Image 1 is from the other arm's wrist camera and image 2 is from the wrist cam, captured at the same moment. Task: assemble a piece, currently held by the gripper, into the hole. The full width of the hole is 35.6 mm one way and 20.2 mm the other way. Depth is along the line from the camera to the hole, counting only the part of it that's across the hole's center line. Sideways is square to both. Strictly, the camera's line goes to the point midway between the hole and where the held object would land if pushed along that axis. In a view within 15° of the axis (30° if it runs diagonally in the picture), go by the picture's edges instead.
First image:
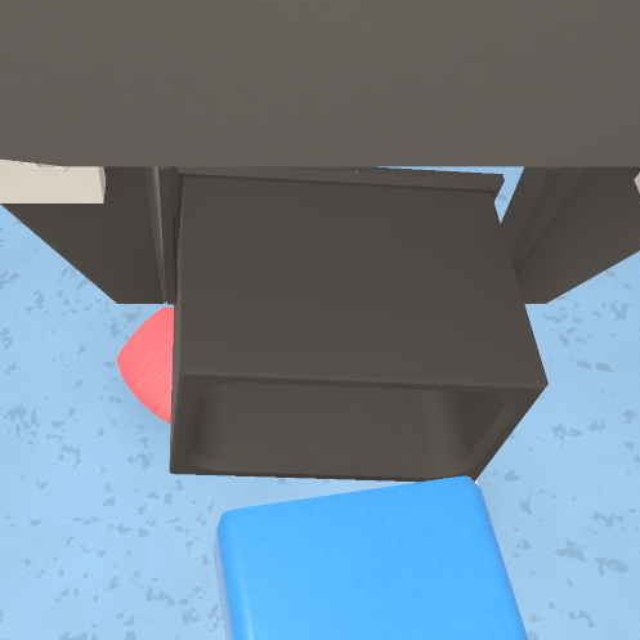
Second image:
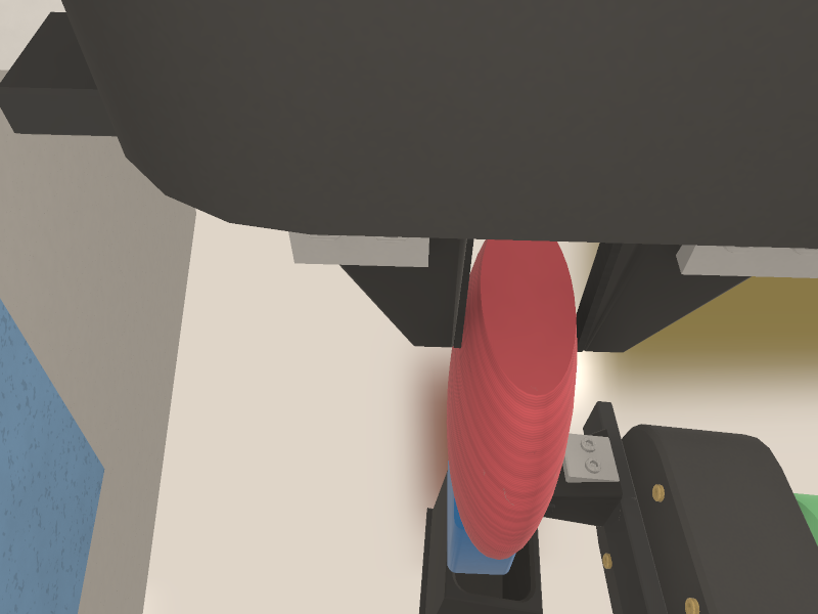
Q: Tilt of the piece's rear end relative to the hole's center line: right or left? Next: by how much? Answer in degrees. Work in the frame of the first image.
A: Right, 7°
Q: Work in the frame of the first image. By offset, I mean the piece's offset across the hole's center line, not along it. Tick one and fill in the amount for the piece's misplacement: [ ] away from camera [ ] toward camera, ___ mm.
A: Away from camera, 6.2 mm
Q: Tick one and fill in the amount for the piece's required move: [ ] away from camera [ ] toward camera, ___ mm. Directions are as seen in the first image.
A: Toward camera, 6.2 mm
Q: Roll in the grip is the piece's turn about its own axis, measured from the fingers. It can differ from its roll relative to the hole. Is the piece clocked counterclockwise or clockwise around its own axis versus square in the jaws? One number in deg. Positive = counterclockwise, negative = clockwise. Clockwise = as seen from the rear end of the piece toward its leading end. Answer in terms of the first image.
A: 0
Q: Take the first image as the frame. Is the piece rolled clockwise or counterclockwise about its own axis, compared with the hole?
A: Counterclockwise
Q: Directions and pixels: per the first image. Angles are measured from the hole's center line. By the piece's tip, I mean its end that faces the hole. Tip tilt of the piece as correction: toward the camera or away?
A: As correction, the tip should be tilted 10° away from the camera.
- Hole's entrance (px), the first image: [343, 434]
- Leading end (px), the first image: [339, 508]
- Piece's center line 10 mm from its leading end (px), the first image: [359, 595]
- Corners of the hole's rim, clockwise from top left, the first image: [202, 386], [517, 398], [461, 475], [190, 467]
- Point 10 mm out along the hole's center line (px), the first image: [352, 515]
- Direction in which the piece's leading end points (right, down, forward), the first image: [-0.15, -0.85, 0.50]
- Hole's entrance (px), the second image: [493, 530]
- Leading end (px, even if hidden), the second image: [476, 515]
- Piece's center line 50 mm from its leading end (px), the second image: [497, 424]
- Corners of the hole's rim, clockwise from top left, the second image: [459, 469], [526, 480], [532, 601], [455, 588]
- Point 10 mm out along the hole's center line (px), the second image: [503, 512]
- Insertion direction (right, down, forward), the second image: [-0.17, 0.72, 0.68]
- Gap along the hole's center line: 6.6 mm
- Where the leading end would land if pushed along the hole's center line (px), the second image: [471, 527]
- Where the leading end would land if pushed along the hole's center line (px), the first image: [334, 458]
